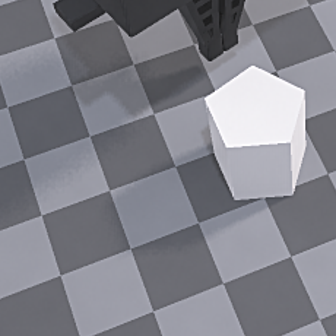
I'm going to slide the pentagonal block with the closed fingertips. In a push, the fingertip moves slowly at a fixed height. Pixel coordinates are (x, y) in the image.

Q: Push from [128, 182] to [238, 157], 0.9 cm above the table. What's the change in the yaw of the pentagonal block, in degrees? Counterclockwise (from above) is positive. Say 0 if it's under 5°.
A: 0
